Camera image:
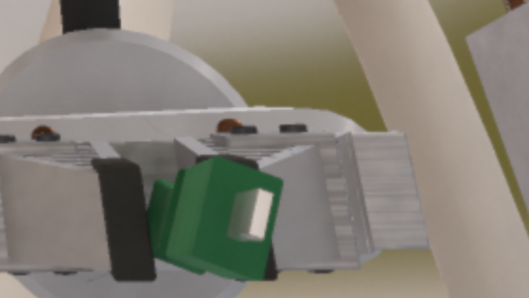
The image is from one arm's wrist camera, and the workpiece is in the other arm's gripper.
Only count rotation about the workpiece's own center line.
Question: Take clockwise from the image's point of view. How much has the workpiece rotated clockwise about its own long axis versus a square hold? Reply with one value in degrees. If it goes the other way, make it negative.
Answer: +22
